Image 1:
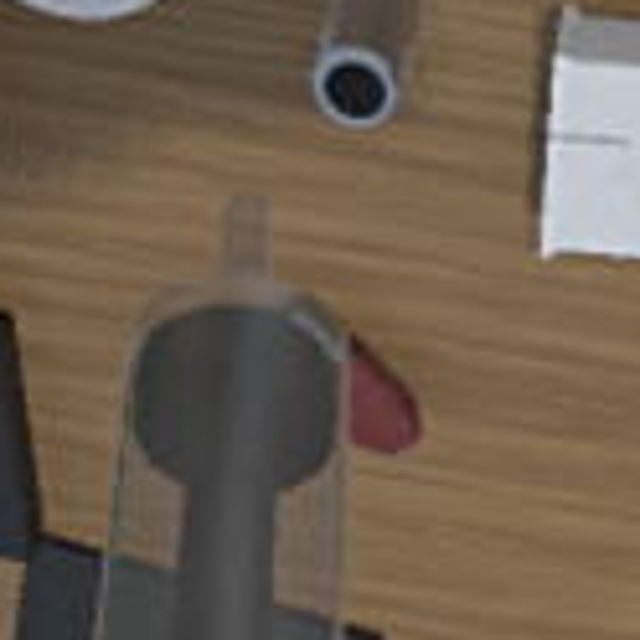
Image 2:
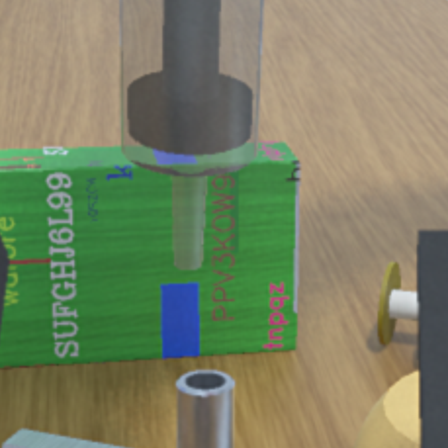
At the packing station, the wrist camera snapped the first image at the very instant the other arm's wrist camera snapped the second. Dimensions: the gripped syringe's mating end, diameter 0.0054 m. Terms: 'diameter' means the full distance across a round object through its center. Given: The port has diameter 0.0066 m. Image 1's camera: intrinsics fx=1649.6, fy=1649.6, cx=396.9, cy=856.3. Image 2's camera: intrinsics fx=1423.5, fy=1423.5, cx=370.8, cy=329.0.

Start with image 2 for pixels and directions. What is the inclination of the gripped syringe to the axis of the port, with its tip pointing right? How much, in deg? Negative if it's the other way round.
-1.4
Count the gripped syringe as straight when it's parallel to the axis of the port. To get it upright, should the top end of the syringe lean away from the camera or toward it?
away
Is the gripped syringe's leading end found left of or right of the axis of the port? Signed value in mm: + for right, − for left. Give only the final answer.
-2.6
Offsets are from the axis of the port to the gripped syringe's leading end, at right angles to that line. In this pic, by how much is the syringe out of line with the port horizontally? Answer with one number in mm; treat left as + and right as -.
+2.6 mm
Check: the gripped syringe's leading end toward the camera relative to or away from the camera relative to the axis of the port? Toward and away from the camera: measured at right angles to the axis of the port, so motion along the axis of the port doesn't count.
away
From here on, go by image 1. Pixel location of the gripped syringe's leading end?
(248, 208)
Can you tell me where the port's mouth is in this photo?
(355, 90)
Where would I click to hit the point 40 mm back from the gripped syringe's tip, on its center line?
(228, 528)
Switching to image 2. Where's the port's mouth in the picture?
(205, 381)
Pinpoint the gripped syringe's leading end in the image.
(187, 263)
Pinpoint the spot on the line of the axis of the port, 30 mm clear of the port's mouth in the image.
(204, 198)
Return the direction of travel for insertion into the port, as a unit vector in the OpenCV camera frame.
[-0.04, 0.92, 0.38]
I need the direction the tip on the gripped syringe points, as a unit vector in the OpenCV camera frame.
[-0.08, 0.85, 0.51]
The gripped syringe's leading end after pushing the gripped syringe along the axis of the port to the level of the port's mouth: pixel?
(189, 362)
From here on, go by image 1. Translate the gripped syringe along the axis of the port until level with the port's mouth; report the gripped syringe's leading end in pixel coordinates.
(280, 95)
